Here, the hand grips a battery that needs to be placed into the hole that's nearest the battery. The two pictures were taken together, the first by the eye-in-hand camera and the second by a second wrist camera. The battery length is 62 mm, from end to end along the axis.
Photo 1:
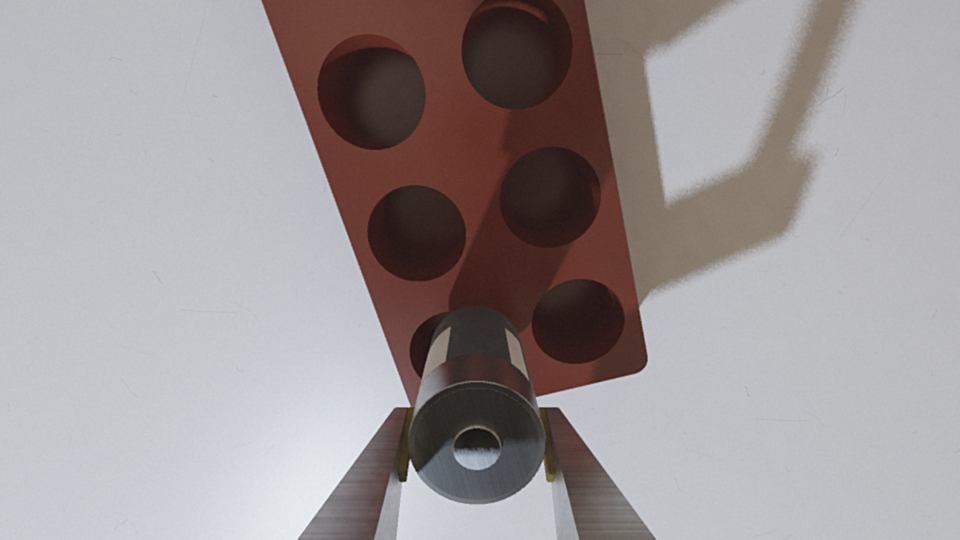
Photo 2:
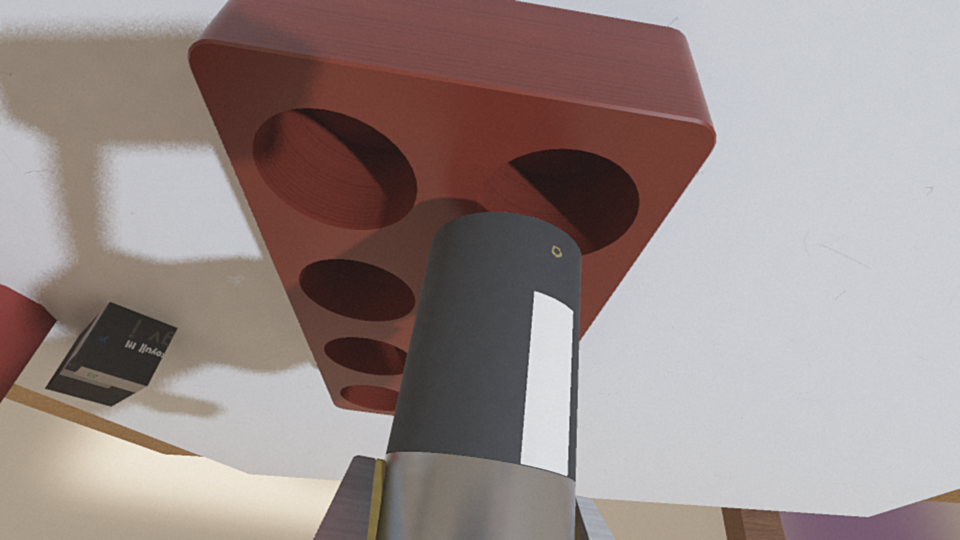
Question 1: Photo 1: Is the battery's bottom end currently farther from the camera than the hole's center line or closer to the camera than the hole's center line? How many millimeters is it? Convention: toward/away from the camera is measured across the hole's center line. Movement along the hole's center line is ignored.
closer, 8 mm
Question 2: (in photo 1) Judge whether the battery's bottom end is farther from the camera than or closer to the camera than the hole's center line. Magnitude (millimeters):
closer, 8 mm
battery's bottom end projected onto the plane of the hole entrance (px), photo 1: [476, 335]
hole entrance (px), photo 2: [556, 211]
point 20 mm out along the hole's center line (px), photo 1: [452, 380]
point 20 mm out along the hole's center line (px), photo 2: [556, 285]
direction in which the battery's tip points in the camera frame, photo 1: [0.00, -0.21, 0.98]
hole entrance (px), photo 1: [454, 353]
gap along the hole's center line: 11 mm
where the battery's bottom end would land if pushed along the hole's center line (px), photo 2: [507, 218]
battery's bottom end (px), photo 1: [476, 349]
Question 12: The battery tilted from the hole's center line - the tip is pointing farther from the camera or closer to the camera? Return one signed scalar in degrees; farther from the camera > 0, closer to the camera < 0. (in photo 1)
5.5
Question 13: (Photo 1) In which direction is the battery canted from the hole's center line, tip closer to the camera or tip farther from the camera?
farther
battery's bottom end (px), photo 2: [505, 256]
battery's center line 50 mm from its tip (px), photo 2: [474, 508]
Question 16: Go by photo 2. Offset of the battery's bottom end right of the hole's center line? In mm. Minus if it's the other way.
-11
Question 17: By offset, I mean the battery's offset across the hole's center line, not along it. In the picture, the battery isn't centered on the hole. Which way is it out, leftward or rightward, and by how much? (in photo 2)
Leftward, 11 mm
